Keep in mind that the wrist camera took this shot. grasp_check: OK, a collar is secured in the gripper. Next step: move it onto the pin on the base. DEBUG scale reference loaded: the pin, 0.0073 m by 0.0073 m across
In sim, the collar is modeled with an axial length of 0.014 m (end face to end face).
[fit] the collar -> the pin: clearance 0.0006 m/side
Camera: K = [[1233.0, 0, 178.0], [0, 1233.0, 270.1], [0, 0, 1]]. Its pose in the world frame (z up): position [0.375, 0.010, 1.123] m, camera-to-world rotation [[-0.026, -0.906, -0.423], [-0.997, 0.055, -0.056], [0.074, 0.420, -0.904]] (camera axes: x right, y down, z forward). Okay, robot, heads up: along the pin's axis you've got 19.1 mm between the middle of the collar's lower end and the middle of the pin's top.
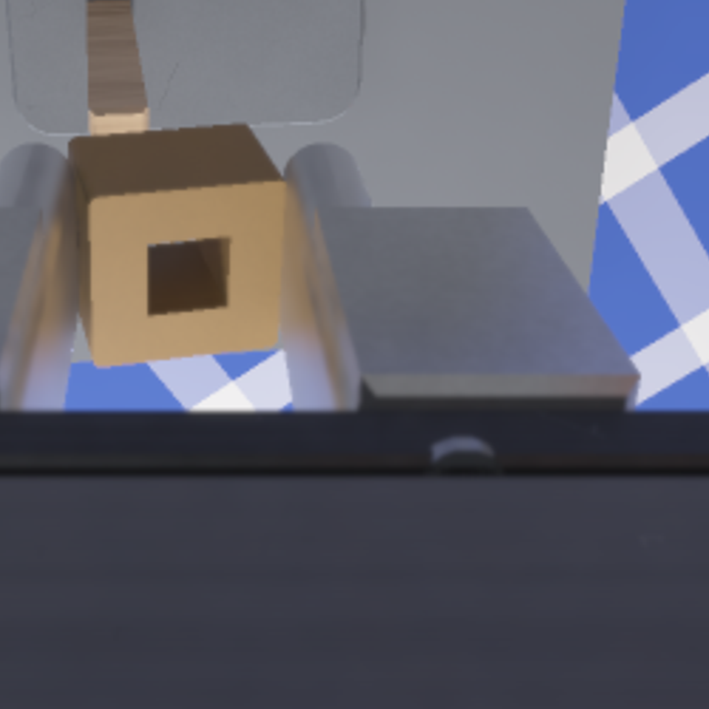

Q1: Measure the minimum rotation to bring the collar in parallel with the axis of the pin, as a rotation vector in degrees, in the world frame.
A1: [-9, 7, 0]
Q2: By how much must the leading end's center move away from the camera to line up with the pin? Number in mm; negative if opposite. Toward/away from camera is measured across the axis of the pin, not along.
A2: -3
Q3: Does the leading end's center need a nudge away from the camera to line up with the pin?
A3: no
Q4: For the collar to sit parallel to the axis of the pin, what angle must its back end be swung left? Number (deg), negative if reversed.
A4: 8
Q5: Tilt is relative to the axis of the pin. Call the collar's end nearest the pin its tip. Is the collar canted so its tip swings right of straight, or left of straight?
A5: Left
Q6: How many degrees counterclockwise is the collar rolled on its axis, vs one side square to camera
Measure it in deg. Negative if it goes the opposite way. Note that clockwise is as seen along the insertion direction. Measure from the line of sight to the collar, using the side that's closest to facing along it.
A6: -22
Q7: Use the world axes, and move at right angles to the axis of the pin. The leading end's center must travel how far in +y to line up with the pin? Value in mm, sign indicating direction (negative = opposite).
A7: 4
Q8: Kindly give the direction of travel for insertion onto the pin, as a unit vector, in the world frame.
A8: [0.00, 0.00, -1.00]
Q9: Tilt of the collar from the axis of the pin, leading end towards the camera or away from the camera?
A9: towards
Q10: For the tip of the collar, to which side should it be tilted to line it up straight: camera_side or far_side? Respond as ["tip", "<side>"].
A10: ["tip", "far_side"]
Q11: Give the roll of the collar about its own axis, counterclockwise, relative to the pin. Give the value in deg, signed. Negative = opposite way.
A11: -2
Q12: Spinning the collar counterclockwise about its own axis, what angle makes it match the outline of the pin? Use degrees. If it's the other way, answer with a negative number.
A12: 2
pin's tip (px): (119, 137)
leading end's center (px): (159, 211)
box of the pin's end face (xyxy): [95, 113, 144, 160]
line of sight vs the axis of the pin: 19°
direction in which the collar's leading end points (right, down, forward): [-0.22, -0.51, 0.83]
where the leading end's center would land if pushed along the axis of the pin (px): (149, 153)
